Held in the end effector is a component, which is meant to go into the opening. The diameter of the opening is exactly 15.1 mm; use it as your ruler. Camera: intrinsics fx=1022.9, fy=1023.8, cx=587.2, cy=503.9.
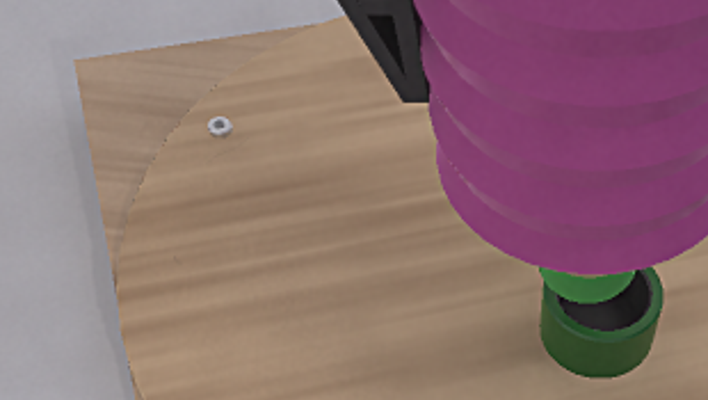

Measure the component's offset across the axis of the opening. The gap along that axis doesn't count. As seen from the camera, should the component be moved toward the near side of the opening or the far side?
far
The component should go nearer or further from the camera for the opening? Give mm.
Further, 4 mm.
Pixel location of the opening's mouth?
[603, 289]
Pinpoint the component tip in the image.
[587, 264]
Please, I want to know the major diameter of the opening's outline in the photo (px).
93
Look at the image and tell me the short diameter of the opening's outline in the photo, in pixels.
75
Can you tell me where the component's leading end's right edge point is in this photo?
[633, 270]
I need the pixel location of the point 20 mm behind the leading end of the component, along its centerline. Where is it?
[590, 169]
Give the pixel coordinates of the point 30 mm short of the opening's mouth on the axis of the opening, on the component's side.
[627, 154]
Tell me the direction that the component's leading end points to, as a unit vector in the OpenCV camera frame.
[-0.02, 0.42, 0.91]
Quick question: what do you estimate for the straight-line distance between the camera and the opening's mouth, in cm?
16.9 cm
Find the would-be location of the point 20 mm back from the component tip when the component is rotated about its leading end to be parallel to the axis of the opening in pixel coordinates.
[601, 169]
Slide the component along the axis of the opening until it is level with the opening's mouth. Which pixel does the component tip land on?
[580, 306]
